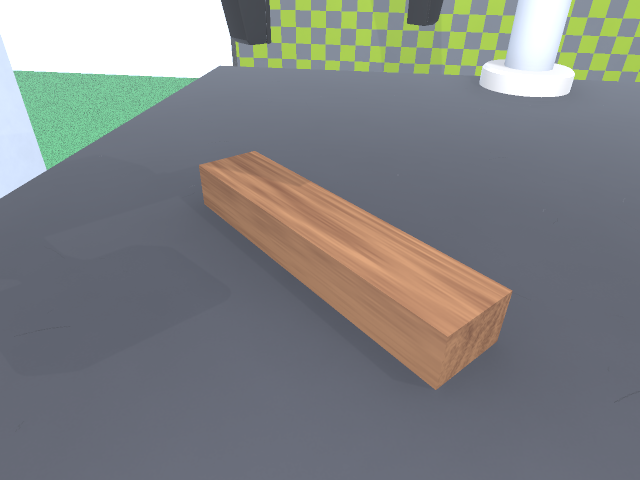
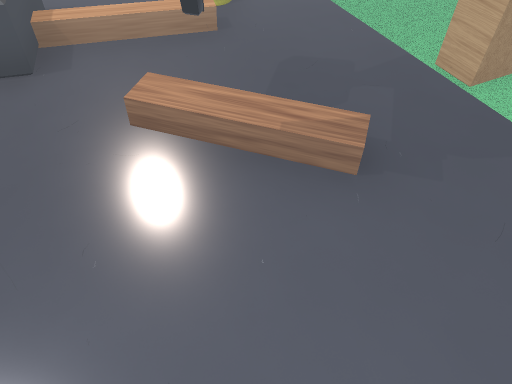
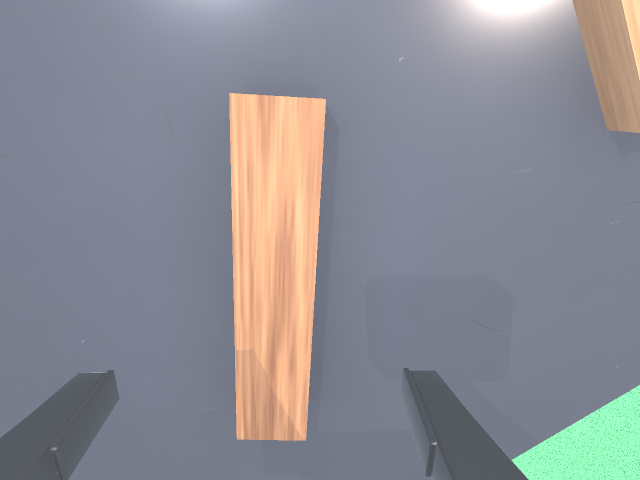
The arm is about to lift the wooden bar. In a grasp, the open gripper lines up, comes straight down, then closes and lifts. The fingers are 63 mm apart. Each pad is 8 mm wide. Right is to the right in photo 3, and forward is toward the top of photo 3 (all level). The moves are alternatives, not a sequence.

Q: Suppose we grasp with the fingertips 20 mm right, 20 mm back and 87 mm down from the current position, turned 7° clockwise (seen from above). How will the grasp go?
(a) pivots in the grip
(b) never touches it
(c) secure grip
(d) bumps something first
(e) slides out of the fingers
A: d

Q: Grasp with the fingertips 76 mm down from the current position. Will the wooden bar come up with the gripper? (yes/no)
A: yes

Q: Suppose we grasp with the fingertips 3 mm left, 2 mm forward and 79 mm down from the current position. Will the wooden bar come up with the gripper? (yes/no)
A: yes

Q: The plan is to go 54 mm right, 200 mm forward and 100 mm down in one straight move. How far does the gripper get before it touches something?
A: About 171 mm

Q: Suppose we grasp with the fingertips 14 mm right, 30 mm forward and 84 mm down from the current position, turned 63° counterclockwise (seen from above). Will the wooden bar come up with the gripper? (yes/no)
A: no

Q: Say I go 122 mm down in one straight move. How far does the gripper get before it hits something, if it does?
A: About 92 mm

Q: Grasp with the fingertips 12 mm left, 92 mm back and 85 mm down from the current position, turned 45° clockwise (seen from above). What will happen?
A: A finger catches its edge, and pushes it aside.

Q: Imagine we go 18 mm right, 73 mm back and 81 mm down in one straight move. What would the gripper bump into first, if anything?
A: The wooden bar

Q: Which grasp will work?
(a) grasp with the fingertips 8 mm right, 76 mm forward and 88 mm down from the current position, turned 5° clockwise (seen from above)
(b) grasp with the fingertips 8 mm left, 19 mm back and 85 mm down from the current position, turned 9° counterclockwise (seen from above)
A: (b)

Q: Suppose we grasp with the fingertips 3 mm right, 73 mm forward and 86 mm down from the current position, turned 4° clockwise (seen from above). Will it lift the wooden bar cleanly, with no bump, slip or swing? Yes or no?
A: No
